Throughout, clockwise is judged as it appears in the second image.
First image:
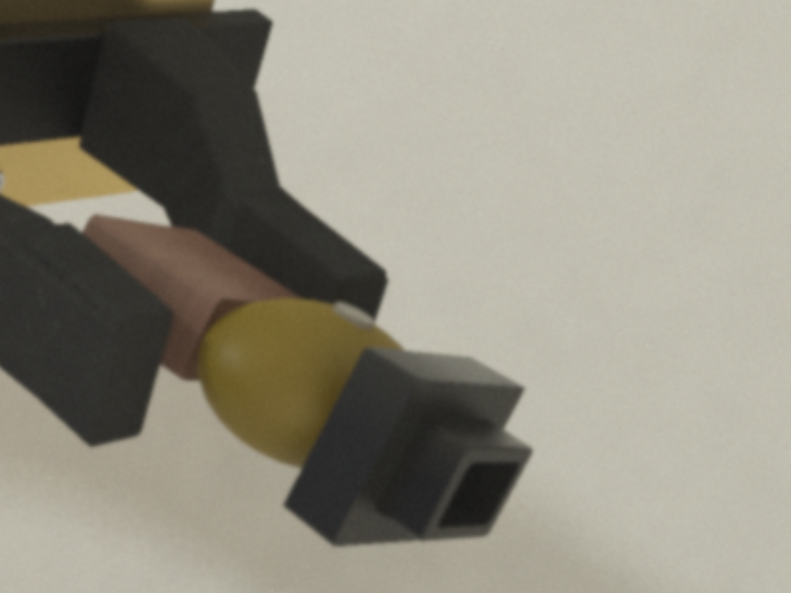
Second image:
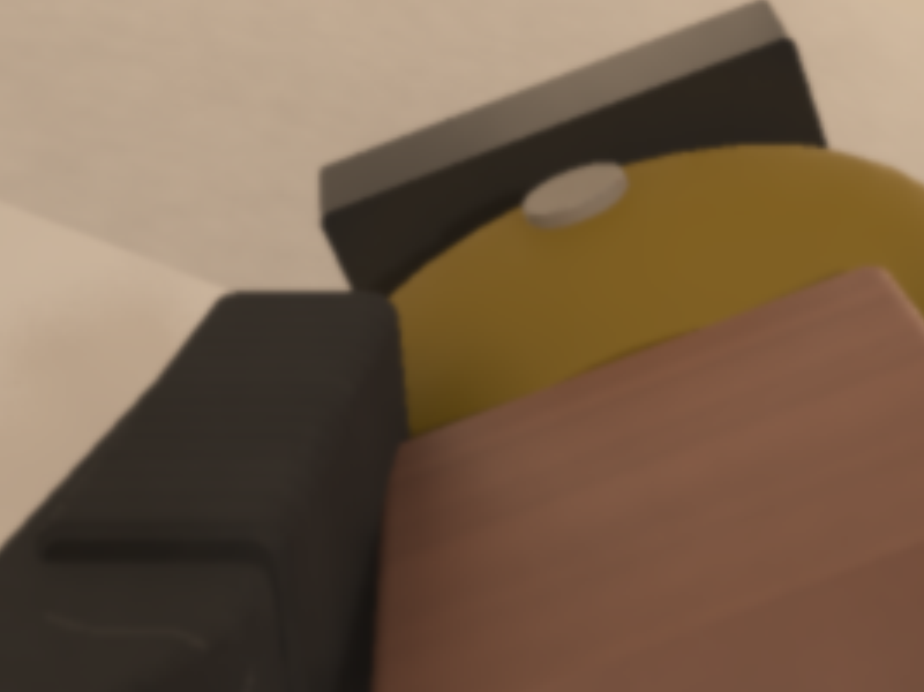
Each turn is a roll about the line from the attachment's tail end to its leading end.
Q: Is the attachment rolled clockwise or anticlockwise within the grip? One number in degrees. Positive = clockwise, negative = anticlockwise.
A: -19
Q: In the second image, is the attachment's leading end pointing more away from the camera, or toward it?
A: Away
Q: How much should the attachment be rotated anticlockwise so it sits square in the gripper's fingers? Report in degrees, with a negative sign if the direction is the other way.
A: -19
